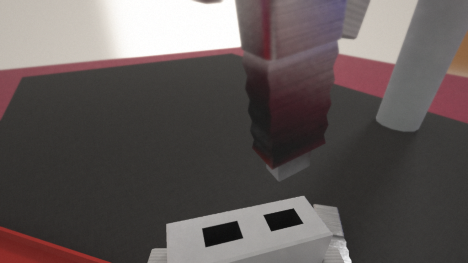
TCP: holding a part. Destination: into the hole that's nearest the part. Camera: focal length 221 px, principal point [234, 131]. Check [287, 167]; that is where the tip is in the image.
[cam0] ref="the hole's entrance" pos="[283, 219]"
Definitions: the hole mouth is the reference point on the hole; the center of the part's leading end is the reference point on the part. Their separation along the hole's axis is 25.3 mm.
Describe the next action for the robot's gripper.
Swing the part's rear end 7° right and 10° away from the camera, pivoting on its tip. Turn it 10° clockwise, as seen from its rear end. Shift the part 2 mm right and 3 mm toward the camera. Then push it straight in.
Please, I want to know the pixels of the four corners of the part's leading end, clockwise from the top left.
[267, 169], [295, 155], [308, 166], [278, 181]
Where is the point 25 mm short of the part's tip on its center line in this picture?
[288, 115]
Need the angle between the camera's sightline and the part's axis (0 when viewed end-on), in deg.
43°
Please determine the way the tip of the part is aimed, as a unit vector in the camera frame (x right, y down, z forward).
[0.14, 0.79, 0.59]
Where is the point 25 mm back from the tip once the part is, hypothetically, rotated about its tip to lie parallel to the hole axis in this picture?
[299, 109]
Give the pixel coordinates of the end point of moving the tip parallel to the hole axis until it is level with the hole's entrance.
[279, 212]
